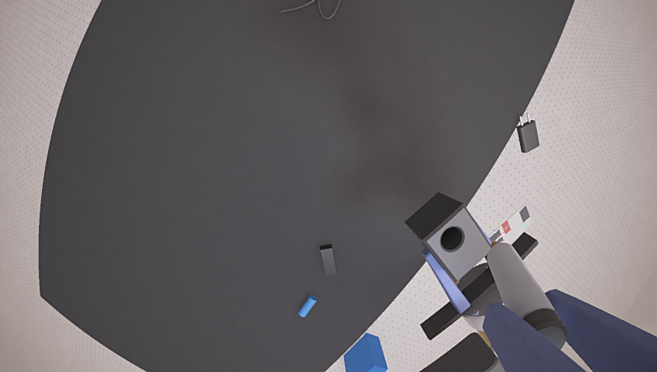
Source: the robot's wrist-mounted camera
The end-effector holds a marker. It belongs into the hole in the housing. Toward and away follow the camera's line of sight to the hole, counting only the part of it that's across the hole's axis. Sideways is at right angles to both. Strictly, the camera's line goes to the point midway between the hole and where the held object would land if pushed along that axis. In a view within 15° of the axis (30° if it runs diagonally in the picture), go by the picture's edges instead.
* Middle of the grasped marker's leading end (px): (492, 241)
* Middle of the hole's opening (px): (452, 239)
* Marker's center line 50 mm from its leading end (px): (515, 283)
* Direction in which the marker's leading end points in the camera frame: [0.35, -0.13, 0.93]
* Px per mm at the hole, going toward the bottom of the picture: 1.7
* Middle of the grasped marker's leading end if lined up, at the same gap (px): (470, 253)
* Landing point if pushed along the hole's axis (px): (472, 228)
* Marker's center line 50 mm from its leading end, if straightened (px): (553, 280)
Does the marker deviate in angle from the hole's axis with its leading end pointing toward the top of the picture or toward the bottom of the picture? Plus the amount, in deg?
Up, 11.0 deg
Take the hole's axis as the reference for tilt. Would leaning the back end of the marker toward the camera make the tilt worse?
Yes
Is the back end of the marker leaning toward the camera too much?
Yes
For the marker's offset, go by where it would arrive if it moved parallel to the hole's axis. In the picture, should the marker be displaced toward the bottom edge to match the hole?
Yes
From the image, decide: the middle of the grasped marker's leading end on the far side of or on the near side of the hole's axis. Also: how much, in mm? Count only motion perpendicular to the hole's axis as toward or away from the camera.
Far side, 8 mm
